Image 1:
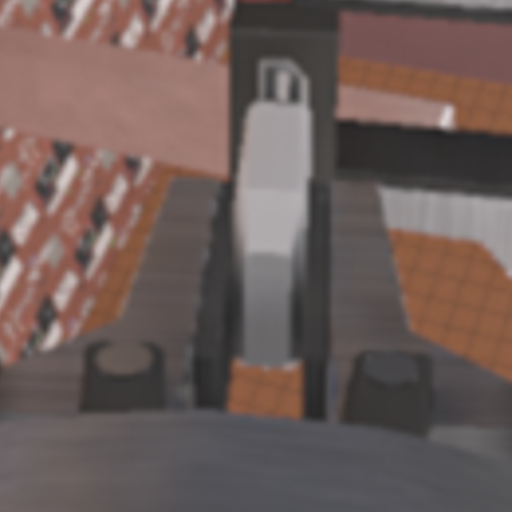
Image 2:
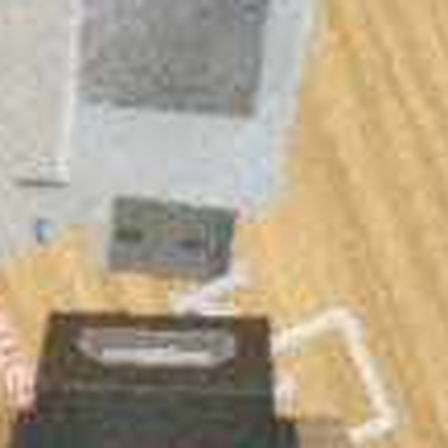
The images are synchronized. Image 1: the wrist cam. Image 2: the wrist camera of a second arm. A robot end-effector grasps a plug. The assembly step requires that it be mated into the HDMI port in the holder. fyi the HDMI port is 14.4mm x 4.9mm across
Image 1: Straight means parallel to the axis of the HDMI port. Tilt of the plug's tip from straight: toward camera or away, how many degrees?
Away, 6.4°
